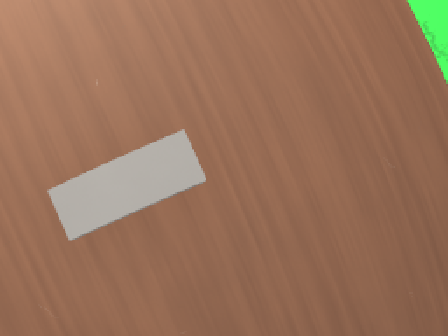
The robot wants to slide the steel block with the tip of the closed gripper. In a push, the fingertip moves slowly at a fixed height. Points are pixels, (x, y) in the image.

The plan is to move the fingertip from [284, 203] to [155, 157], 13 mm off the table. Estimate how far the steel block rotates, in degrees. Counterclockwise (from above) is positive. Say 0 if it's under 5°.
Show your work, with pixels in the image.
In the image, it goes mostly left.
The center of mass is at [127, 185].
The push's line passes above the center of mass.
Pushing left, above the center of mass, turns it counterclockwise.
Answer: 21
